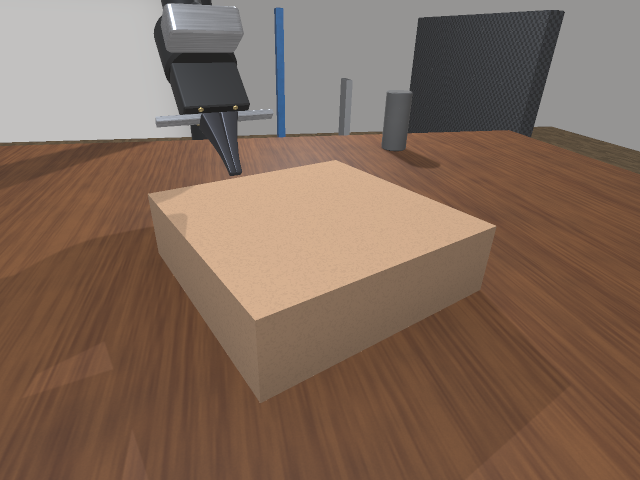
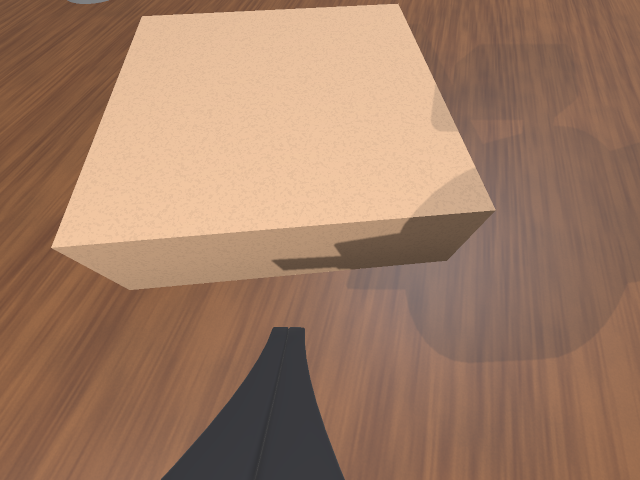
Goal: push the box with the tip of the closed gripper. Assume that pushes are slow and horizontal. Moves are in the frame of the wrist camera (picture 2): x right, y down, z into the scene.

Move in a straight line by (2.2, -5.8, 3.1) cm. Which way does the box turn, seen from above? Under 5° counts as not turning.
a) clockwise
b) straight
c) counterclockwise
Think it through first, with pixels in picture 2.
The push goes from (289, 332) to (342, 190).
In picture 2, it goes mostly up.
The center of mass is at (281, 128). Projected to the push's height, it's at (278, 106).
The push's line passes right of the center of mass.
Pushing up, right of the center of mass, turns it counterclockwise.
Answer: c

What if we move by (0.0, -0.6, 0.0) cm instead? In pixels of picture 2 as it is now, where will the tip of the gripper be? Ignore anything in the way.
(289, 315)

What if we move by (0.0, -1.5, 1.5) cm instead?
(292, 286)

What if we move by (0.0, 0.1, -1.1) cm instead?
(285, 346)

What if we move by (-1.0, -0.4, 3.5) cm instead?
(276, 301)

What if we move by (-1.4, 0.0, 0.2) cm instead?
(252, 330)
